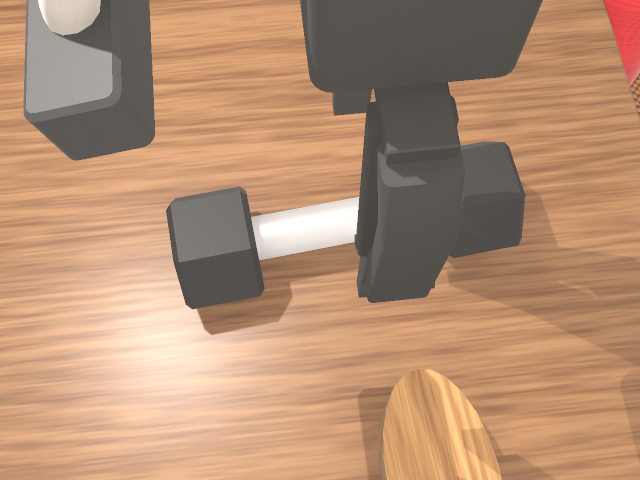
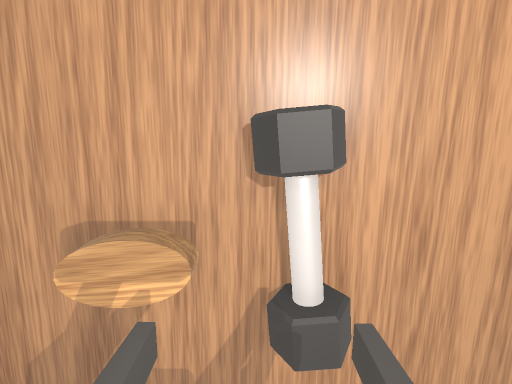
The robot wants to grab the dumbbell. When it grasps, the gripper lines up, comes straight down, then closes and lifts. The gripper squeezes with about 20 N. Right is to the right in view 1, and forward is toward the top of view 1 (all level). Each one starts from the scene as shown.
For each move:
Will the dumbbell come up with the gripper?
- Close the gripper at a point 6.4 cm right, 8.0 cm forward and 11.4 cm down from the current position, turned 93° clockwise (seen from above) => No
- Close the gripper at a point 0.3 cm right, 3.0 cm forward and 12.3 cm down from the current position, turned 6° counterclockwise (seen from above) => Yes
